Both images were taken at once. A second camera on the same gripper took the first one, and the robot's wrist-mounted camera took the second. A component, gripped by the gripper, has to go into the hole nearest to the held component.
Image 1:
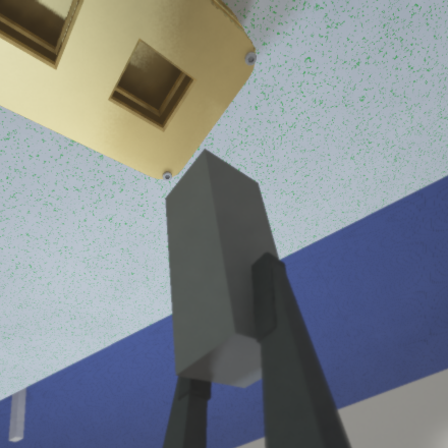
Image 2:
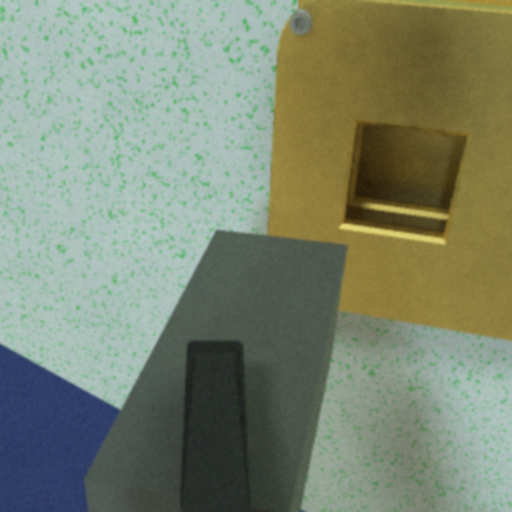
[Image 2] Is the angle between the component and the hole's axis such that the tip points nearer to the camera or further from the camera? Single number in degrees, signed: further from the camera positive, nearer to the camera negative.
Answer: 4.5
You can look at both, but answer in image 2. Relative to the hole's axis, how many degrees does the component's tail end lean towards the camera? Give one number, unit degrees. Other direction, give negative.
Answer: 4.5
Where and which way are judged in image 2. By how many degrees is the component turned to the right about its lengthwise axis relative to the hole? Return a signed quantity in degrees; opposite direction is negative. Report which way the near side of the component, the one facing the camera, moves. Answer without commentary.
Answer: 0.0
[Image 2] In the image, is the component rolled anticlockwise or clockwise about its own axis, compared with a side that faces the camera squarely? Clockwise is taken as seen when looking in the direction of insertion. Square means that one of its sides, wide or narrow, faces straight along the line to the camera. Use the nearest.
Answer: Anticlockwise
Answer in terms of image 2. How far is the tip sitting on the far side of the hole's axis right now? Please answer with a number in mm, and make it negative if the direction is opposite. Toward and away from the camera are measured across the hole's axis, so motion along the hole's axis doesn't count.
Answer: 4.3
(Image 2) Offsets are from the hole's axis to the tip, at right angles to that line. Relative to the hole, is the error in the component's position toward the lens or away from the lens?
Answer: Away from the lens
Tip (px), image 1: (211, 190)
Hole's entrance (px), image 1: (152, 90)
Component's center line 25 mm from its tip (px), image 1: (219, 237)
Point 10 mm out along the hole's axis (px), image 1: (155, 101)
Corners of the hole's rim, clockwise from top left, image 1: (140, 42), (194, 81), (163, 129), (110, 99)
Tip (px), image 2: (276, 296)
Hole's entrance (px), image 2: (400, 184)
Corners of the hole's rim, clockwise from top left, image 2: (355, 124), (467, 137), (442, 240), (342, 225)
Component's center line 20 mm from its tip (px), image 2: (258, 348)
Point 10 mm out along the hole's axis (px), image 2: (395, 201)
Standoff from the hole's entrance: 58.2 mm
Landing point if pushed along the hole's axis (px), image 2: (333, 176)
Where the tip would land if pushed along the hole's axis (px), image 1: (185, 110)
